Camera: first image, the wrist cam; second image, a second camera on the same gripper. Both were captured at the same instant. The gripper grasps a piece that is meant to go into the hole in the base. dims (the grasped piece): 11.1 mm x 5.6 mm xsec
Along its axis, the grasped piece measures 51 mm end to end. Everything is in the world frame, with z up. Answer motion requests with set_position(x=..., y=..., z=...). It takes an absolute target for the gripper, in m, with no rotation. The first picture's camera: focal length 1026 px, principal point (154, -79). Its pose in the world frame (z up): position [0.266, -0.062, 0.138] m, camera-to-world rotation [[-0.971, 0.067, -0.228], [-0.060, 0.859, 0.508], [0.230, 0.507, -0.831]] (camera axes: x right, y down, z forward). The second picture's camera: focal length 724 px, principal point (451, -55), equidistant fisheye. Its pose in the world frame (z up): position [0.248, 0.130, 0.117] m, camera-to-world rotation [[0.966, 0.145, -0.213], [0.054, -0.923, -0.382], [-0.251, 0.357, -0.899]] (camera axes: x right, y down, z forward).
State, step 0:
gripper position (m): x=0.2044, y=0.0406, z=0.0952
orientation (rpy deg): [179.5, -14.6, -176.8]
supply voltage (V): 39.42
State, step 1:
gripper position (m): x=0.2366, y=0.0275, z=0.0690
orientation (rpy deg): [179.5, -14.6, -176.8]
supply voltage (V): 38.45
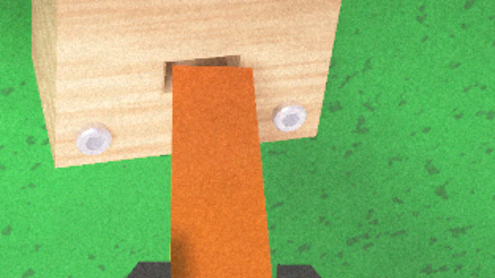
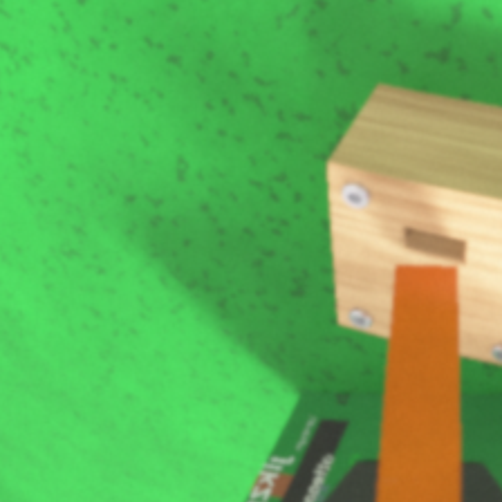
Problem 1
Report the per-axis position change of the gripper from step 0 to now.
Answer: x=0.0322, y=-0.0131, z=-0.0262
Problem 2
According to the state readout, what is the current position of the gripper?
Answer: x=0.2366, y=0.0275, z=0.0690
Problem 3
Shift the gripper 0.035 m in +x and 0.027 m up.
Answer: set_position(x=0.2716, y=0.0275, z=0.0960)
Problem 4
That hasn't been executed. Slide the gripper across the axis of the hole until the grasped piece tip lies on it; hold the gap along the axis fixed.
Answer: set_position(x=0.2365, y=0.0304, z=0.0690)
